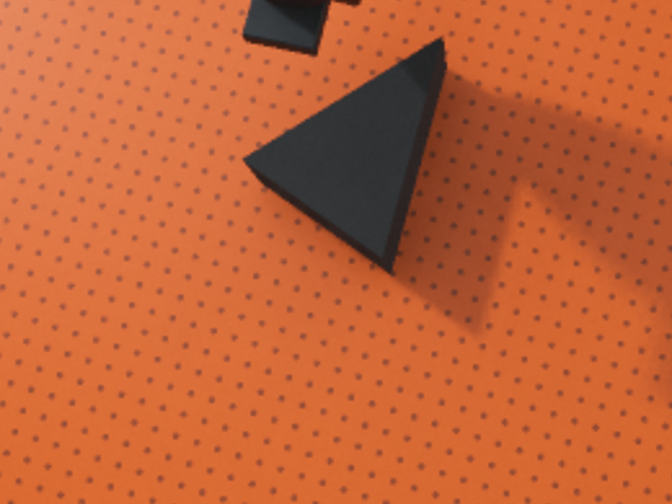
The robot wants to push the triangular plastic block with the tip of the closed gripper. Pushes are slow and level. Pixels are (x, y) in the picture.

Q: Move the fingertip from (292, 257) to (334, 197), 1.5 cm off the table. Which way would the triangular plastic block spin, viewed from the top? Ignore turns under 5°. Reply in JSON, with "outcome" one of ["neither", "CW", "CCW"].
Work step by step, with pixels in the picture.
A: In the picture, it goes mostly up.
The center of mass is at (361, 162).
The push's line passes through the center of mass.
Pushing up, through the center of mass, slides it with almost no turn.
Answer: {"outcome": "neither"}
